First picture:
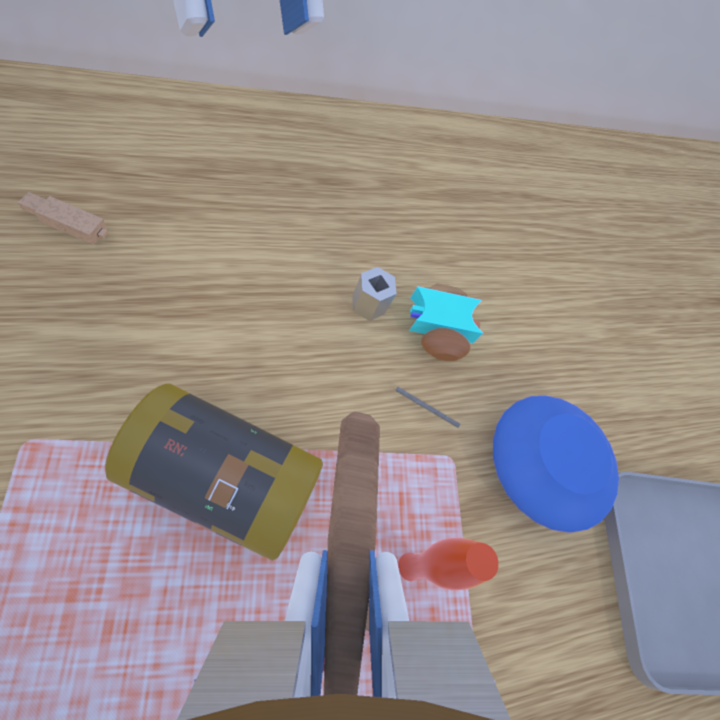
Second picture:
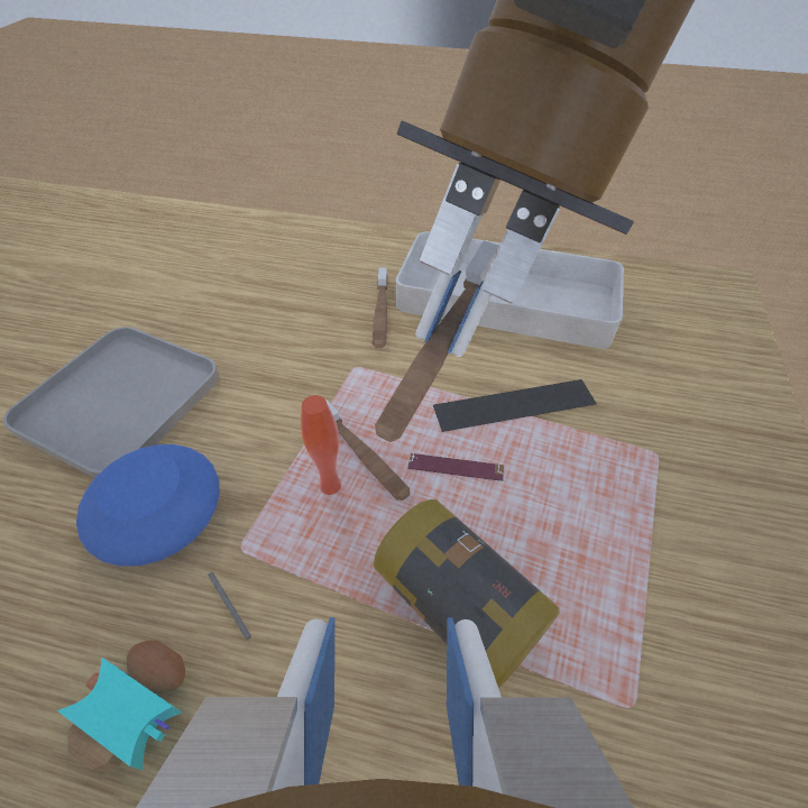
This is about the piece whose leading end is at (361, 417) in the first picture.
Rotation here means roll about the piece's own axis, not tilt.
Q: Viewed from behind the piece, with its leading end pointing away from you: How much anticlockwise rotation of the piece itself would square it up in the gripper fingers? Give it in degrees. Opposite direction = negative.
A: 15

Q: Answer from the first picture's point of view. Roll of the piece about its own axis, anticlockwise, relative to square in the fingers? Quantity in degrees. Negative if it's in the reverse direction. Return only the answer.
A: -15

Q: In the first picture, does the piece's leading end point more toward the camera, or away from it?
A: away
